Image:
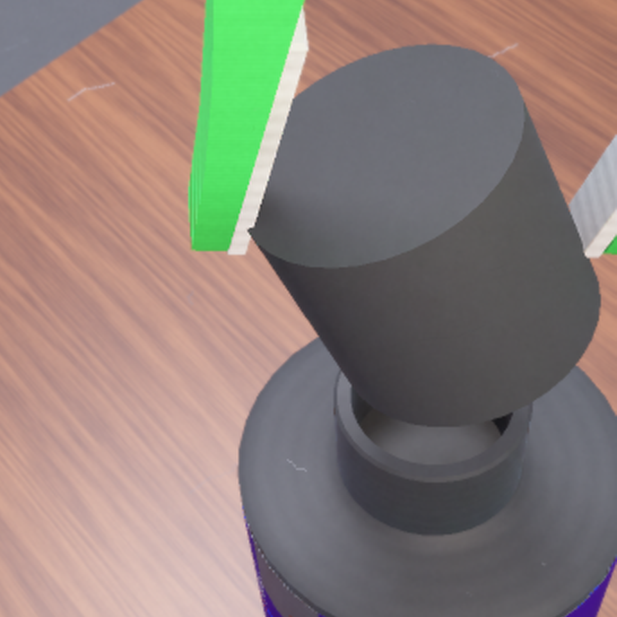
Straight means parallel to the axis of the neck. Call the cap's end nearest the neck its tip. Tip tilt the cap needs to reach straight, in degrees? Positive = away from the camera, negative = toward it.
+3°
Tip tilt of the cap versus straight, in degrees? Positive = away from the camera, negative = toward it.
-3°
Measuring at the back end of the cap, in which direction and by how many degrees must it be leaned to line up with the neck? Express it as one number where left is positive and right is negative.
-20°
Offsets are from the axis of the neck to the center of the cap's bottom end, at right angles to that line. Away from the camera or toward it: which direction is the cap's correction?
Away from the camera.
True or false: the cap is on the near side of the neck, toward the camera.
True
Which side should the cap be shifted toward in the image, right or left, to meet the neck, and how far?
Left, 3.4 mm
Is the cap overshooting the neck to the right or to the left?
right
